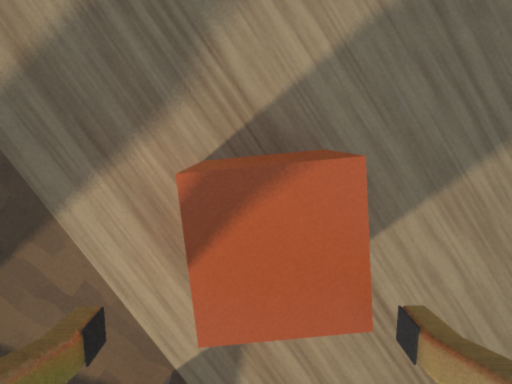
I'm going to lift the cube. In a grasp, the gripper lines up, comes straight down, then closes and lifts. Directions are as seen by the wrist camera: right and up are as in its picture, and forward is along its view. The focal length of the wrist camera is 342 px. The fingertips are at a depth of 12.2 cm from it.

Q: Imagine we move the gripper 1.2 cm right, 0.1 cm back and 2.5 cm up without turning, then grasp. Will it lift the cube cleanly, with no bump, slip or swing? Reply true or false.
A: true

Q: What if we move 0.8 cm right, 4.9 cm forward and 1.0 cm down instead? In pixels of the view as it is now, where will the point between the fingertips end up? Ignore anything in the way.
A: (269, 305)

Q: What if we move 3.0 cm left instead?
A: (166, 323)
